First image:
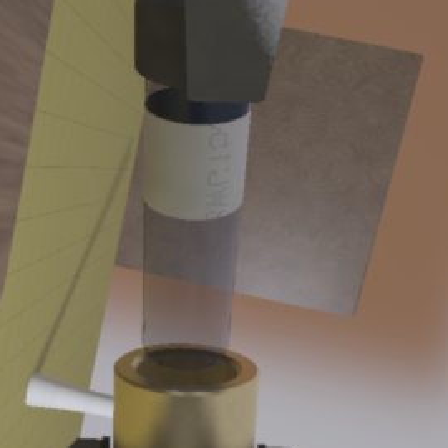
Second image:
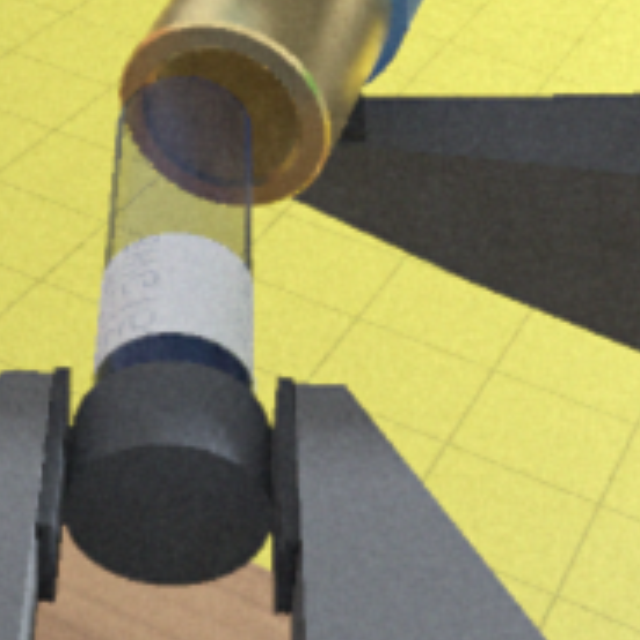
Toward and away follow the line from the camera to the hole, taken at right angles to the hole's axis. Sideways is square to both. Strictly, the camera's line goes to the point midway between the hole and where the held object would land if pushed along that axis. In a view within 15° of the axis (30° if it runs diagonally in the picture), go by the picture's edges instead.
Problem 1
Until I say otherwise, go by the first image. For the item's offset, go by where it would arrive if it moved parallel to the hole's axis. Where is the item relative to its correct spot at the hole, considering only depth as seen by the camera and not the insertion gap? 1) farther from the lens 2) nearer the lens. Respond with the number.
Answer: 1
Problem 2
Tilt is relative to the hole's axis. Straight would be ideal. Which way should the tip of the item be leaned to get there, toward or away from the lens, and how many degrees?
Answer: Toward the lens, 18°
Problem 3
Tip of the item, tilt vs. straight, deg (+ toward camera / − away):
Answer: -18°
